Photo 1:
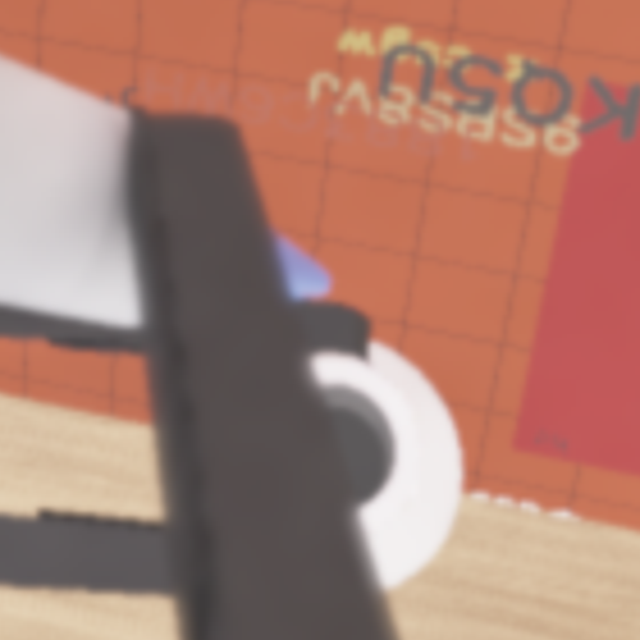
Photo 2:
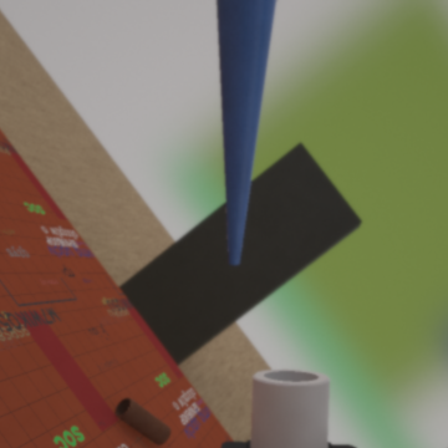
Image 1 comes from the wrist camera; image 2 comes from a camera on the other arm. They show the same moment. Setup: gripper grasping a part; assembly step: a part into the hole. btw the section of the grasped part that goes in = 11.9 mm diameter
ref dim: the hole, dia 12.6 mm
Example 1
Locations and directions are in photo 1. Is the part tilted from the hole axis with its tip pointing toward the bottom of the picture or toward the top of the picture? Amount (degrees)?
Up, 1°

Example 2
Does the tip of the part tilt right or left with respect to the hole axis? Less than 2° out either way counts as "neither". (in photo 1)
Right

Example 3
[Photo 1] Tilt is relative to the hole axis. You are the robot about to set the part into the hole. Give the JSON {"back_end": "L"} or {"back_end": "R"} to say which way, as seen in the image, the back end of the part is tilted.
{"back_end": "L"}

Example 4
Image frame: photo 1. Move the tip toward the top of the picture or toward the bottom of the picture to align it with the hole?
Down

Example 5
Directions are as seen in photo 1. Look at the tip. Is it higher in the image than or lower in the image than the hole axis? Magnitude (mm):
Higher, 13.6 mm
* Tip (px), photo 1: (317, 281)
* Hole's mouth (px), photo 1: (334, 446)
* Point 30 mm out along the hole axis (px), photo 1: (334, 435)
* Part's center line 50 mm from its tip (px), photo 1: (149, 228)
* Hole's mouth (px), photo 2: (291, 376)
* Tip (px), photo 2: (233, 263)
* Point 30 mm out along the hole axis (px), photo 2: (295, 243)
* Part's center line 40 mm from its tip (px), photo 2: (242, 71)
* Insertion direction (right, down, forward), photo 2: [-0.03, 1.00, 0.07]
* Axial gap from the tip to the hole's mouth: 25.2 mm
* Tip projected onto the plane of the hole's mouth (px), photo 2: (231, 375)
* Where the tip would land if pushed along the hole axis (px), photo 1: (319, 305)
